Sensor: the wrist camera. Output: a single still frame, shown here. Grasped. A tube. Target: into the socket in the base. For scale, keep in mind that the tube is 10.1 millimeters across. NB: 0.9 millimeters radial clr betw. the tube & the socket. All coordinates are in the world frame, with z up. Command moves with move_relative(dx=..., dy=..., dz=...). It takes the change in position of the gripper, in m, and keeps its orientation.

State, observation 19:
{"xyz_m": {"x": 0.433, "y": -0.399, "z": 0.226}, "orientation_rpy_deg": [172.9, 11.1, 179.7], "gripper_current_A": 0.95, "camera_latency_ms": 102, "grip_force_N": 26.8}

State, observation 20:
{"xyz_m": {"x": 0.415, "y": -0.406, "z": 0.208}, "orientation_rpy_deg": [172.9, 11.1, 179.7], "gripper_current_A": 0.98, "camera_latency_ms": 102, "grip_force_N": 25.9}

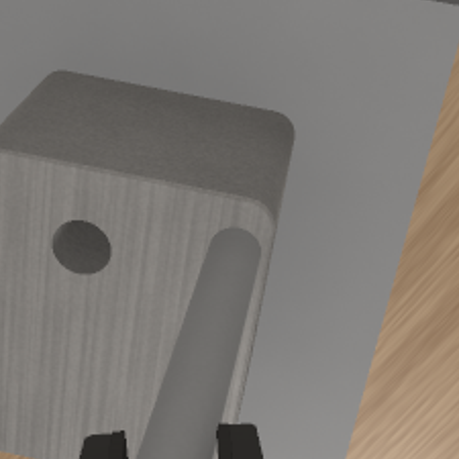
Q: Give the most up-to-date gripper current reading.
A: 0.98 A
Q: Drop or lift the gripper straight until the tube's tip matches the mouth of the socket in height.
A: move_relative(dx=0.000, dy=0.000, dz=0.000)
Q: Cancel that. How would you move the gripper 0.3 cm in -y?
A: move_relative(dx=0.000, dy=-0.003, dz=0.000)
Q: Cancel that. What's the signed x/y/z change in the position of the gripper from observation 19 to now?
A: {"x": -0.018, "y": -0.007, "z": -0.018}
